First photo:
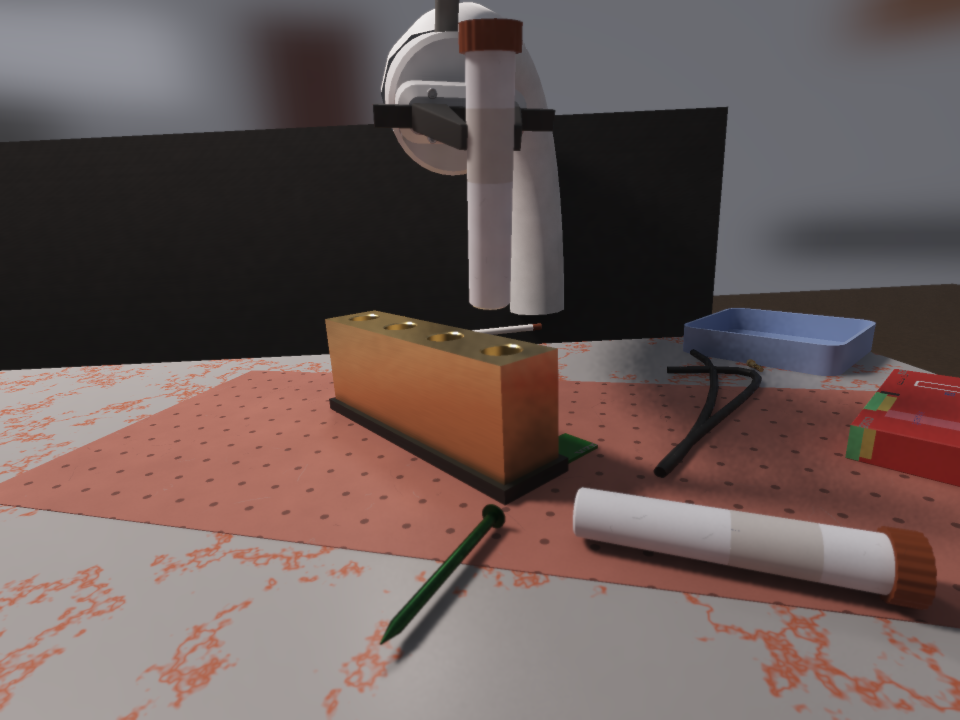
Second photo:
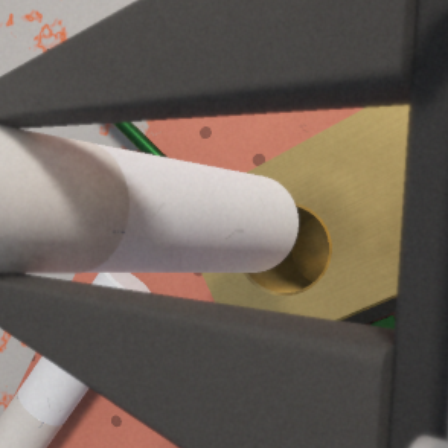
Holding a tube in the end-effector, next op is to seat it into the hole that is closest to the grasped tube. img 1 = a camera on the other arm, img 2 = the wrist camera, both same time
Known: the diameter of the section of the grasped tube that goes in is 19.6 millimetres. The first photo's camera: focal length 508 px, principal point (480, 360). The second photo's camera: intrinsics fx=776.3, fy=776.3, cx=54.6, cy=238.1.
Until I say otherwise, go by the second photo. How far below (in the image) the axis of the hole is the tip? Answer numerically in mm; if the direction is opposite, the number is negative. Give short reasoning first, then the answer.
Tip at (254, 224), hole at (282, 248)
Gap along the axis ≈ 23.7 mm
Pushed straight in, it lands at (284, 228)
Its miss has a component of 20.5 px up in the image
Scale that way ≈ 4.36 px/mm
Offset = 20.5 / 4.36 = 4.7 mm
So: -4.7
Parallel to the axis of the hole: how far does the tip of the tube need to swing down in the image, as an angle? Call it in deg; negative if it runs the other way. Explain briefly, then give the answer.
Tip at (254, 224)
50 mm back along its center line: (100, 209)
If it were straight, that would be at (156, 212)
The difference has a component of 4.5 px up in the image
At about 6.61 px/mm, that's 4.5 / 6.61 = 0.7 mm
Its rear end leans asin(0.7 / 50) = 1° that way, so its tip points down in the image
So: -1
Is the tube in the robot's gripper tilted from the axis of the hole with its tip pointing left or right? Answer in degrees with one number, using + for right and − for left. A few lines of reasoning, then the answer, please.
Tip at (254, 224)
50 mm back along its center line: (100, 209)
If it were straight, that would be at (156, 212)
The difference has a component of 58.8 px left
At about 6.01 px/mm, that's 58.8 / 6.01 = 9.8 mm
Its rear end leans asin(9.8 / 50) = 11° that way, so its tip points right
So: 11
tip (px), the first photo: (489, 303)
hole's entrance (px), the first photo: (501, 349)
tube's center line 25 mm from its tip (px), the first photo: (490, 251)
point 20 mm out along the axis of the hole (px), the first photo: (499, 309)
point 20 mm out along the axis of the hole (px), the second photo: (257, 247)
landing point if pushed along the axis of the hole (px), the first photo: (491, 350)
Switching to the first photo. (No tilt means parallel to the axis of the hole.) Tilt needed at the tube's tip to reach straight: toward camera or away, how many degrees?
Toward, 11°
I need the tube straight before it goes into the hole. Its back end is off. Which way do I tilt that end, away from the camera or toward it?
Away from the camera.
